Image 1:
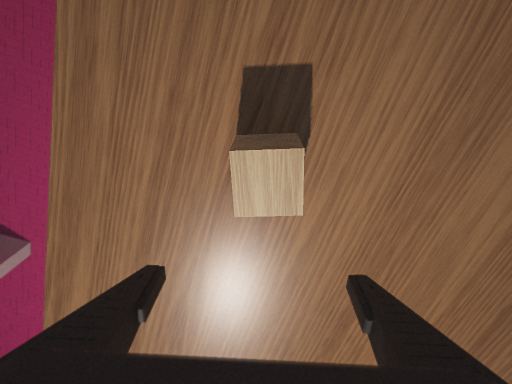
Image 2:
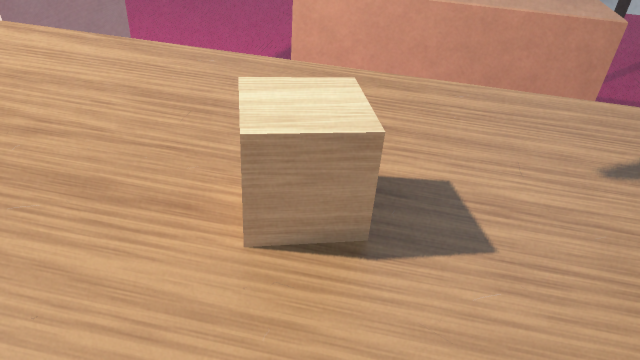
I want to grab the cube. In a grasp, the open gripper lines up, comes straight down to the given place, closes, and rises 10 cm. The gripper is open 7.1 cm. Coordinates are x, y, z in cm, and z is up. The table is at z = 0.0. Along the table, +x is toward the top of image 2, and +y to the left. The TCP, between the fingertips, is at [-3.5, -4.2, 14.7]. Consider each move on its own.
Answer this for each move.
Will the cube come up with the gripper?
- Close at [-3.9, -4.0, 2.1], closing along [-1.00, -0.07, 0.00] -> Yes.
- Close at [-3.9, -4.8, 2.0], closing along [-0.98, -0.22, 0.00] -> Yes.
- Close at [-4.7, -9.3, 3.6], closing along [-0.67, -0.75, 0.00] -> No.
